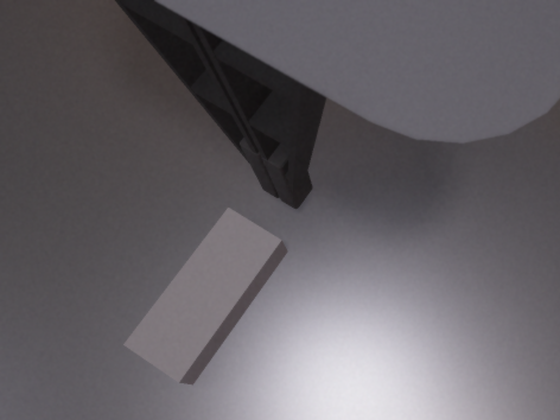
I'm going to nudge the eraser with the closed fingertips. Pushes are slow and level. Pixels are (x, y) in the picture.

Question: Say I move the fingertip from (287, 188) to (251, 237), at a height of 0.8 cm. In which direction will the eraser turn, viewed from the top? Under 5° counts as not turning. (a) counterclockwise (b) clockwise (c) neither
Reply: c
